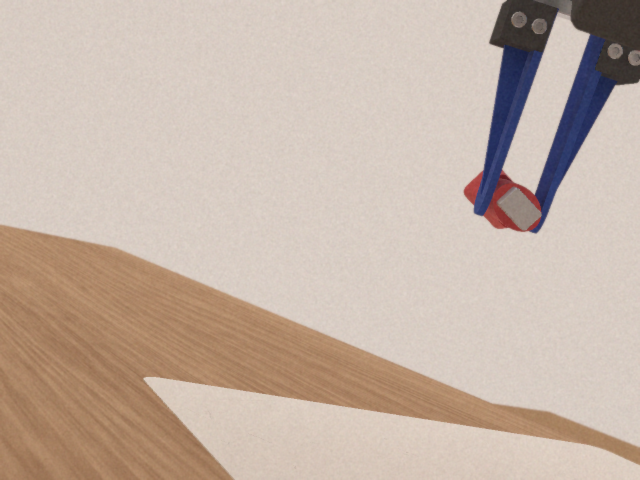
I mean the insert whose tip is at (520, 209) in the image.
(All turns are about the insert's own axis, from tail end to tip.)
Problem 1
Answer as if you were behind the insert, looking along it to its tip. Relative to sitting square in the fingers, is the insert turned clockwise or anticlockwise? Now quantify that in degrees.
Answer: Anticlockwise, 28°
